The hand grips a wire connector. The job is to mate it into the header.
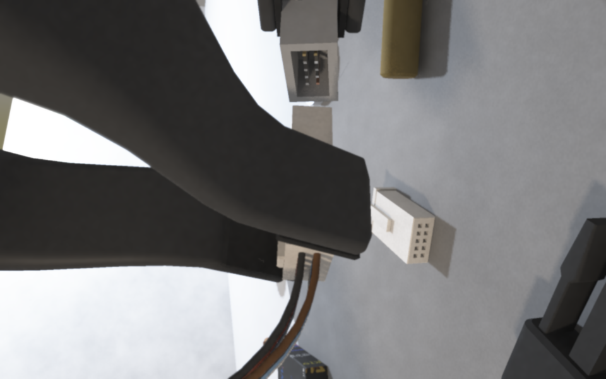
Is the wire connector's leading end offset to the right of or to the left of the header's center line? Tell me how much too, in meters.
0.0002 m left

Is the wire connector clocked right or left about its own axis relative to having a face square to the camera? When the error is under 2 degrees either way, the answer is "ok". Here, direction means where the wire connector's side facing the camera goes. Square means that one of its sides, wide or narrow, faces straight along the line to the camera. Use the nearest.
right

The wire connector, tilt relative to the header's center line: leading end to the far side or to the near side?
far side

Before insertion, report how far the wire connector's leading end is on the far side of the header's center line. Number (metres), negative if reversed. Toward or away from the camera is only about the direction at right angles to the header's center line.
-0.0042

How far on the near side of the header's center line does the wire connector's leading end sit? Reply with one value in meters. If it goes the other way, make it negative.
0.0042

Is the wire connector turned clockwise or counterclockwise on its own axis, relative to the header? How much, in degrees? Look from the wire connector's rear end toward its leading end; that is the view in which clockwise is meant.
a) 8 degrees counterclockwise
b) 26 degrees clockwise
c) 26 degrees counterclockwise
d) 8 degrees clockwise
d

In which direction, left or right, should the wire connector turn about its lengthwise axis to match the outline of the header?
left

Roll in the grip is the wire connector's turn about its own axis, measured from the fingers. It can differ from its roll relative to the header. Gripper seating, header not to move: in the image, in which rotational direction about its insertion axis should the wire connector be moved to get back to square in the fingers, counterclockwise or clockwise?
Clockwise

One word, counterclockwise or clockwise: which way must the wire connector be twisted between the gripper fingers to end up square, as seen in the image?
clockwise
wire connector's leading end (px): (308, 129)
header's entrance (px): (311, 75)
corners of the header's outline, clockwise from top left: (290, 51), (327, 50), (329, 96), (297, 96)
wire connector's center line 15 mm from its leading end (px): (308, 194)
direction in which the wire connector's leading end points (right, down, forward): [0.02, -0.87, 0.50]
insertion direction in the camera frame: [0.03, -0.90, 0.43]
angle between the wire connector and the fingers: 88 degrees
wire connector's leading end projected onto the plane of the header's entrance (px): (310, 62)
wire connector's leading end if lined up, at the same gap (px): (309, 140)
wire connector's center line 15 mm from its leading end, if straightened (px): (307, 196)
